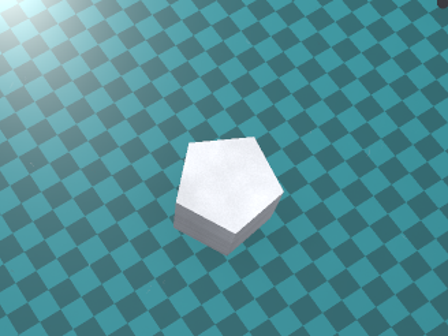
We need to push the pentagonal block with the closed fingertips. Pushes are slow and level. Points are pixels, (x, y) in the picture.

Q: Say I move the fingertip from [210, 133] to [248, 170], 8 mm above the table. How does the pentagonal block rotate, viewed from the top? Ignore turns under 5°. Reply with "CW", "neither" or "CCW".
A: CW
